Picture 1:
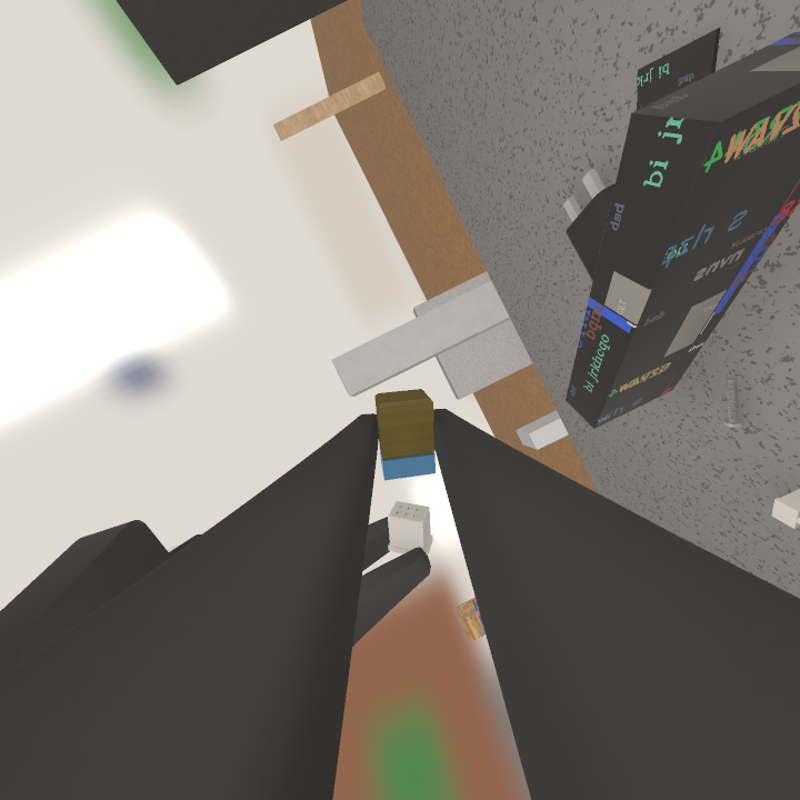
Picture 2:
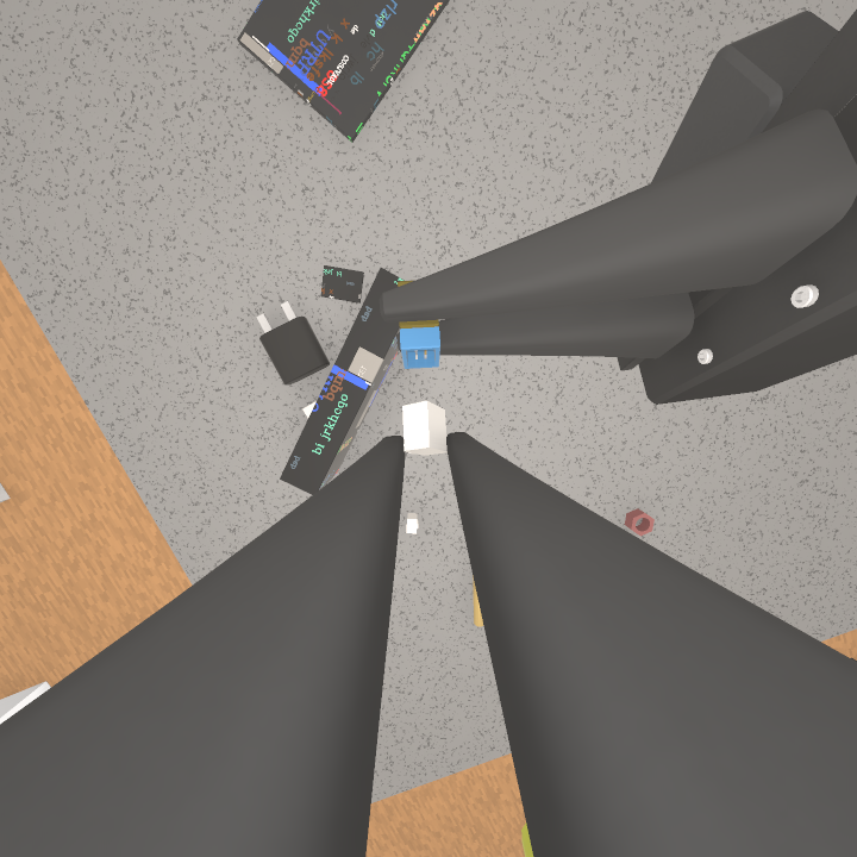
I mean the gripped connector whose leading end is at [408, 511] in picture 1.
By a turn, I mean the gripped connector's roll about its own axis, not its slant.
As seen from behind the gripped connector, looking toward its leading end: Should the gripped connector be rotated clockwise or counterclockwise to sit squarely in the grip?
Clockwise

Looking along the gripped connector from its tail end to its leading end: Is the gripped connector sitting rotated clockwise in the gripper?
No

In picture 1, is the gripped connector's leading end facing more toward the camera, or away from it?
Toward
